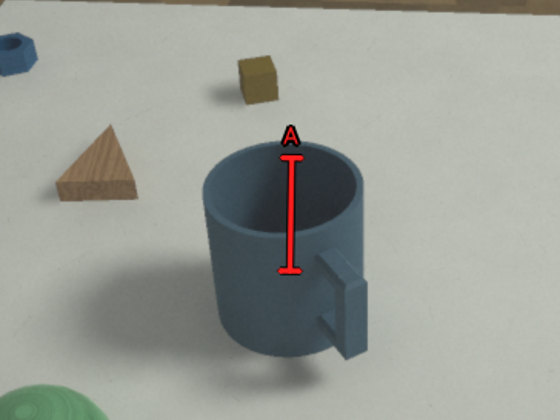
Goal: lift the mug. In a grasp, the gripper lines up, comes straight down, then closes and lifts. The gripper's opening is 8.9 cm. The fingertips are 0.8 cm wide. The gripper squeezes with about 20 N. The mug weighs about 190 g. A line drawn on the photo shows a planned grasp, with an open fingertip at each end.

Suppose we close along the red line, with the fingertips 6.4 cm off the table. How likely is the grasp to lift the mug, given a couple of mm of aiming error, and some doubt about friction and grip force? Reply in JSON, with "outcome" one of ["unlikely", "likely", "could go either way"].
{"outcome": "likely"}
